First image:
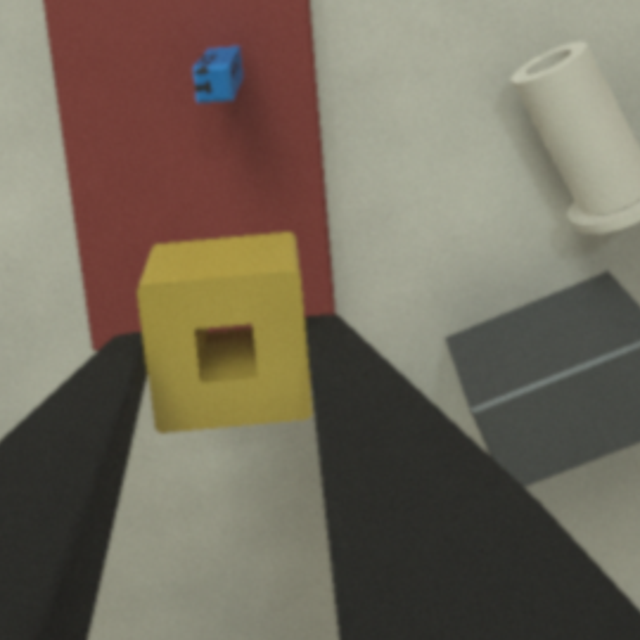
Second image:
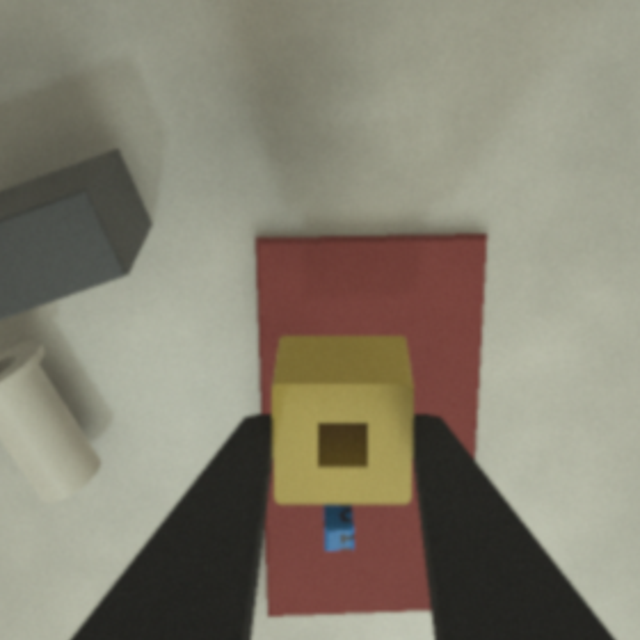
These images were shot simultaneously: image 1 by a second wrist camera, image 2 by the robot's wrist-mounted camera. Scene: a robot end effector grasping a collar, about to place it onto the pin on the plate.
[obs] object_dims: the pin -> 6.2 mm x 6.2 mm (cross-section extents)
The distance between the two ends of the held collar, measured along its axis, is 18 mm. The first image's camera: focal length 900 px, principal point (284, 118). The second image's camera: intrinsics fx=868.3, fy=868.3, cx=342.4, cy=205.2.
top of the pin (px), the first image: (212, 84)
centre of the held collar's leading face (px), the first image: (230, 305)
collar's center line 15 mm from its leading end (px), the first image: (227, 344)
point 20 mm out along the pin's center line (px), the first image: (198, 107)
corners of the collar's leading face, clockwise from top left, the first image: (151, 244), (295, 231), (307, 364), (167, 377)
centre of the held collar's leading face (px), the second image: (342, 391)
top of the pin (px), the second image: (339, 540)
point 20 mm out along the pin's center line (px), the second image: (344, 611)
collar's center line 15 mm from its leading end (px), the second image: (342, 434)
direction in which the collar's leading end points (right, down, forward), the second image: [0.00, -0.31, 0.95]
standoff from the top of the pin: 3.7 mm
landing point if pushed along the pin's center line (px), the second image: (341, 382)
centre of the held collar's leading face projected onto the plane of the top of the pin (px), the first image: (232, 297)
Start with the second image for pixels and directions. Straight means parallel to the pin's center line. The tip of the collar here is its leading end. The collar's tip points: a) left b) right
b
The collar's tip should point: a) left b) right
a
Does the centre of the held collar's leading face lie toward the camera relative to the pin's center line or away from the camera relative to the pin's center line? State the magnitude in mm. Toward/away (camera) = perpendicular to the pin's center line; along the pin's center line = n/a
toward, 37.6 mm
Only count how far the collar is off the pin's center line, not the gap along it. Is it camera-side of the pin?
Yes.
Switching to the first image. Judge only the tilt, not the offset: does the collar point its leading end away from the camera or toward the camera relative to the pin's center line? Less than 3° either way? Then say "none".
none
